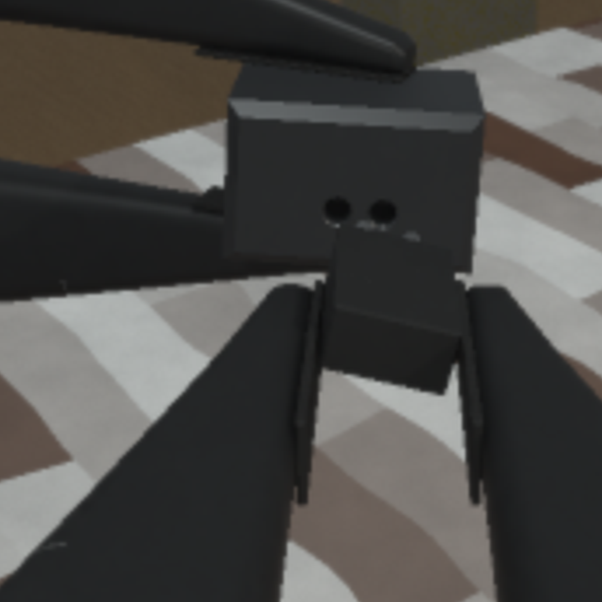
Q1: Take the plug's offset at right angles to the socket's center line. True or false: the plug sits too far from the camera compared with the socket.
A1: False

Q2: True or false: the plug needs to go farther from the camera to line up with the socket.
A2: True

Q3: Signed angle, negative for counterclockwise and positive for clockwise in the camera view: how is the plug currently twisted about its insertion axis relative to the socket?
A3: 11°

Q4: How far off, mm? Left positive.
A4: -3 mm

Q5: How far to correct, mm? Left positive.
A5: 3 mm

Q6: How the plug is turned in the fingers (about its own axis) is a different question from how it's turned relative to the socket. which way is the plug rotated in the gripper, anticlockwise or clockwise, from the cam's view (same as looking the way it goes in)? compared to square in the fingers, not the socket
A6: clockwise

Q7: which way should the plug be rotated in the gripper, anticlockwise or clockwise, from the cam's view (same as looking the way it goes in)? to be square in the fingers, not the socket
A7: anticlockwise

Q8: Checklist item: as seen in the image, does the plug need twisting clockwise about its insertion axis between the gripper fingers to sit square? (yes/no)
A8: No
